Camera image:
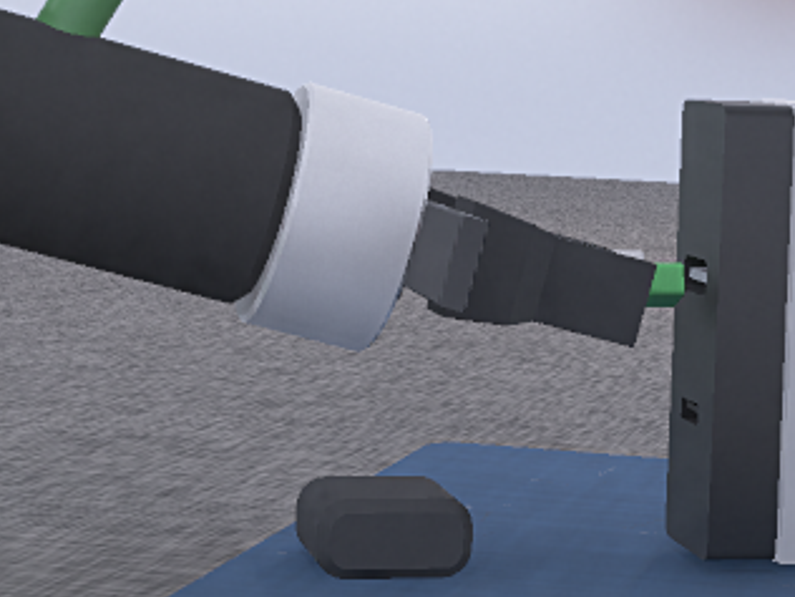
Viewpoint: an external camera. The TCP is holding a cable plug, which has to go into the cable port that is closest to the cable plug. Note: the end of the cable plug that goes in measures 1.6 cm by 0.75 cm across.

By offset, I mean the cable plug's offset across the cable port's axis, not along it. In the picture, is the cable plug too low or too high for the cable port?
It's too low in the picture.
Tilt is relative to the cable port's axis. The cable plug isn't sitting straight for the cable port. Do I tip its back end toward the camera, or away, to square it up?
Toward
